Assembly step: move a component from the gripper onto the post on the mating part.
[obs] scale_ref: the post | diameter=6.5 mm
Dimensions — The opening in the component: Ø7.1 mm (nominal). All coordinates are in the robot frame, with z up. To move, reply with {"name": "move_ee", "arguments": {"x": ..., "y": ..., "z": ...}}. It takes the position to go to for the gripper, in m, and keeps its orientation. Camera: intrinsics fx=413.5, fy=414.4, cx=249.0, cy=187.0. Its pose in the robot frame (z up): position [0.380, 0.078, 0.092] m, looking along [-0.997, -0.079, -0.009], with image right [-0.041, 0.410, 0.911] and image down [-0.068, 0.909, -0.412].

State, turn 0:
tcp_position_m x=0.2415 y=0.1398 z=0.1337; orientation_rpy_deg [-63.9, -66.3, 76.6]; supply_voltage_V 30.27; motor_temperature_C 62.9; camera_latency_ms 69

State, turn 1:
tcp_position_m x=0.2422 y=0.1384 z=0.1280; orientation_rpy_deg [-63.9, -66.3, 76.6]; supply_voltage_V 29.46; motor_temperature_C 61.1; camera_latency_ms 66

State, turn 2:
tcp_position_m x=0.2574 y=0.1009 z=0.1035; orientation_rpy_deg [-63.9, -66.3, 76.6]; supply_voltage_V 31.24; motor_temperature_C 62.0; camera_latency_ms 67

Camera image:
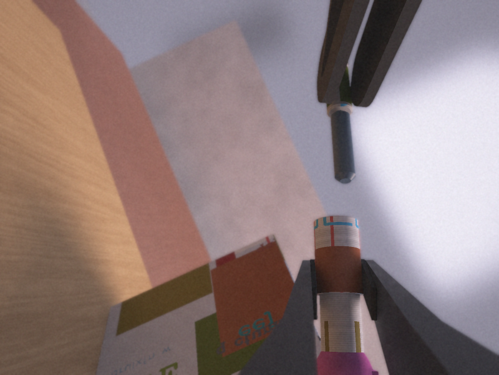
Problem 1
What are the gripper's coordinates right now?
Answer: x=0.2574 y=0.1009 z=0.1035

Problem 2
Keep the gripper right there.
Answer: {"name": "move_ee", "arguments": {"x": 0.2574, "y": 0.1009, "z": 0.1035}}

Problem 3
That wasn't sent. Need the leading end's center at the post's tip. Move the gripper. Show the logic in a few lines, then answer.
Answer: Now at x=0.2574 y=0.1009 z=0.1035
Move by x=-0.0037 y=-0.0094 z=0.0083
x: 0.2574 - 0.0037 = 0.2537
y: 0.1009 - 0.0094 = 0.0915
z: 0.1035 + 0.0083 = 0.1118
Answer: {"name": "move_ee", "arguments": {"x": 0.2537, "y": 0.0915, "z": 0.1118}}

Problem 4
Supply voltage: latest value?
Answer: 31.24 V
